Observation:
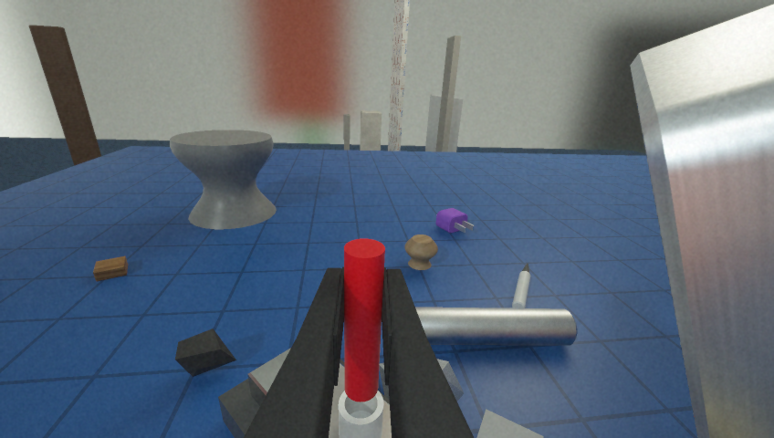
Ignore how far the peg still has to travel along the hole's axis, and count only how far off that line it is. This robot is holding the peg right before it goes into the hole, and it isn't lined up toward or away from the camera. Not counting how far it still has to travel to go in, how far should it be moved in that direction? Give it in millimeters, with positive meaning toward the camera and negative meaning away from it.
-1.4 mm
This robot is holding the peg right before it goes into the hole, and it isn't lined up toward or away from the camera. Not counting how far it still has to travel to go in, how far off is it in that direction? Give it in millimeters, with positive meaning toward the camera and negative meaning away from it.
+1.4 mm
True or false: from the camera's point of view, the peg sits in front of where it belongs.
True
